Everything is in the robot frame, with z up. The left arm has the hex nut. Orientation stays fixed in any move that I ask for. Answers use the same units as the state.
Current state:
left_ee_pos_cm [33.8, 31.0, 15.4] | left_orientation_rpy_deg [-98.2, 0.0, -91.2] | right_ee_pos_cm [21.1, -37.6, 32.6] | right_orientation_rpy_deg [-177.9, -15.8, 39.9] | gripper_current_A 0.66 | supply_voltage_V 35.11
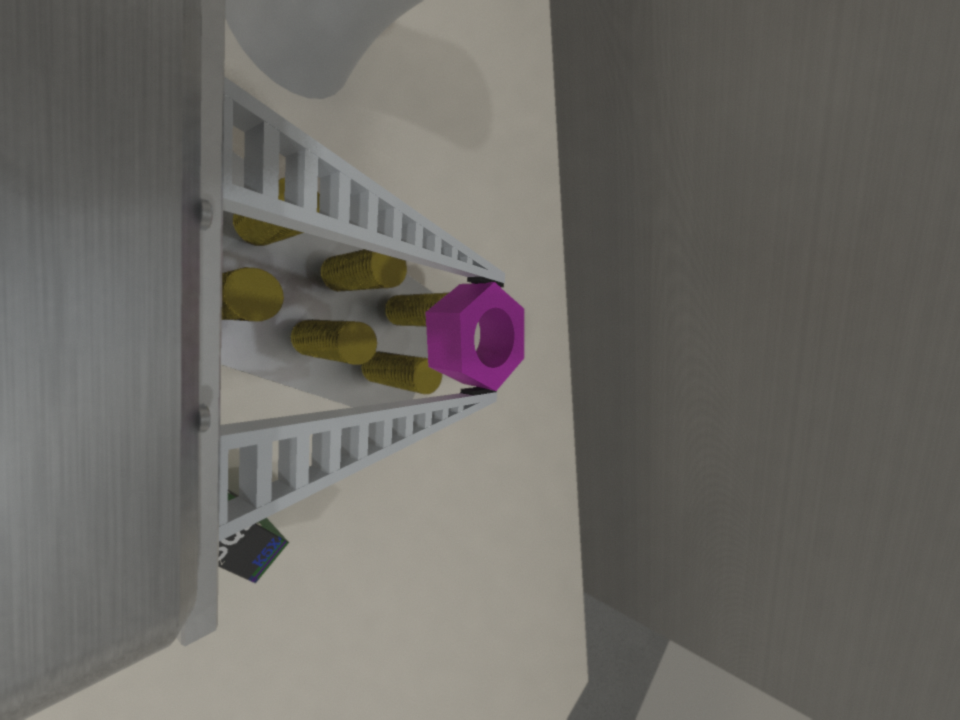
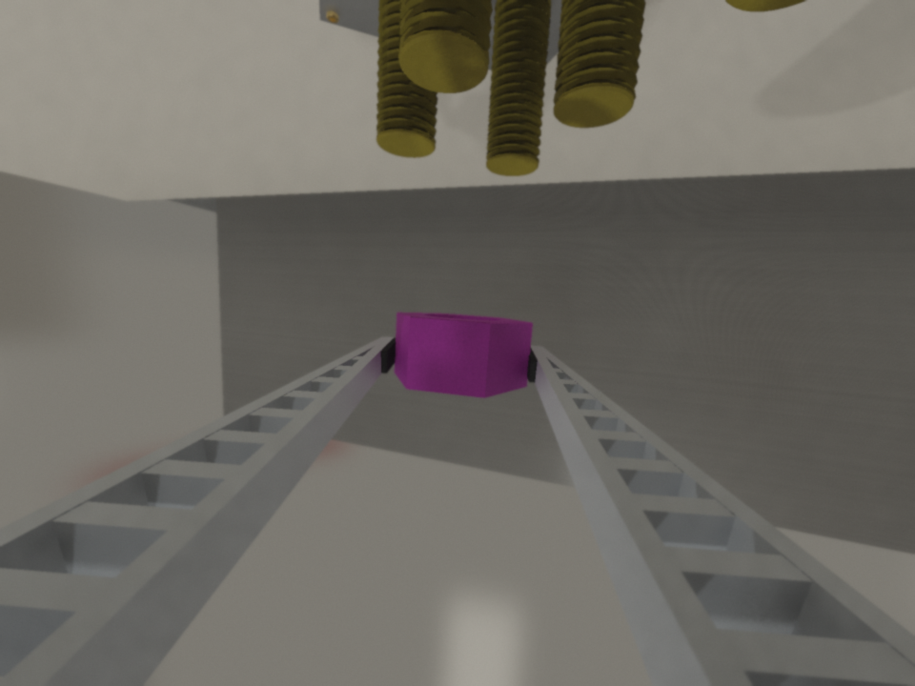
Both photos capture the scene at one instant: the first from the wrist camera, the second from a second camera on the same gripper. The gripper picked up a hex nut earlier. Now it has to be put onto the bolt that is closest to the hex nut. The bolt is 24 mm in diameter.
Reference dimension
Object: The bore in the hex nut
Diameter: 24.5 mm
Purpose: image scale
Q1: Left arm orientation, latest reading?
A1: [-98.2, 0.0, -91.2]

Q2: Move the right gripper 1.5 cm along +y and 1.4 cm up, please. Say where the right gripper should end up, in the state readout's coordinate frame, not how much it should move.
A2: [21.1, -36.1, 34.0]
